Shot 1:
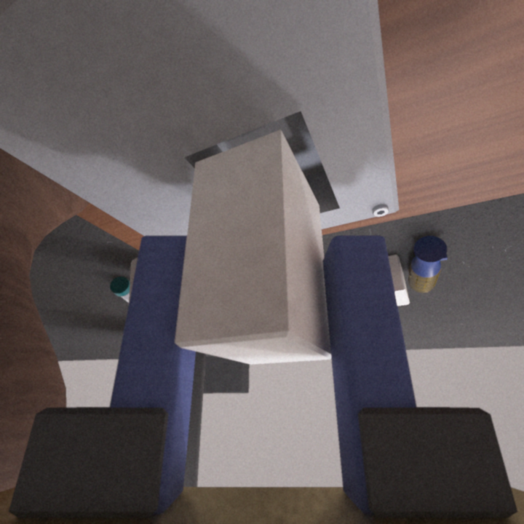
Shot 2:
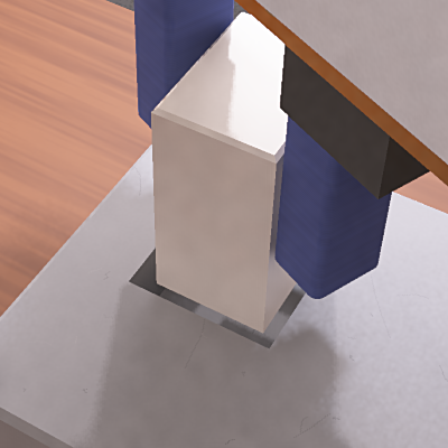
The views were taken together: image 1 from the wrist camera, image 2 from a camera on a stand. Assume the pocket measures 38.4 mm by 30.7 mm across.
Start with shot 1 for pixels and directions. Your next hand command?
It's lined up and straight, so push it straight in.
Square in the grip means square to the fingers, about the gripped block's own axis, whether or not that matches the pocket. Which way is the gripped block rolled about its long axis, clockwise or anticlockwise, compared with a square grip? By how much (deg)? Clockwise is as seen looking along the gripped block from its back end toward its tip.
Anticlockwise, 25°
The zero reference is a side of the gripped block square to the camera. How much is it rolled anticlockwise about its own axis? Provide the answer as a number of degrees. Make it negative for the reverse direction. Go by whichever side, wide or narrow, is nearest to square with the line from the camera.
+25
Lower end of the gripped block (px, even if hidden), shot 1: (263, 183)
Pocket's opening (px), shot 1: (271, 185)
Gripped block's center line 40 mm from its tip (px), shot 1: (264, 325)
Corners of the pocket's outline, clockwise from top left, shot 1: (183, 157), (300, 110), (340, 208), (253, 230)
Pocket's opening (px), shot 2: (245, 247)
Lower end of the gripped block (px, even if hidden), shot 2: (247, 256)
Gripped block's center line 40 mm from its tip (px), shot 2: (256, 106)
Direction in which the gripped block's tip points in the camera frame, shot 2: [0.00, 0.70, 0.71]
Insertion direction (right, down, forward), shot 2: [0.00, 0.70, 0.72]
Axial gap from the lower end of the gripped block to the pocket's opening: 0 mm
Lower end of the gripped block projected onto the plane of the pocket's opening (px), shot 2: (247, 256)
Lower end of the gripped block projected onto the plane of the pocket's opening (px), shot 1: (263, 183)
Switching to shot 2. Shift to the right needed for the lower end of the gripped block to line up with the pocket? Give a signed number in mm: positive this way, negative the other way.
0
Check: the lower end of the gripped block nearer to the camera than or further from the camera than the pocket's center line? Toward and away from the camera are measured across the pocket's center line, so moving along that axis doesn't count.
Nearer
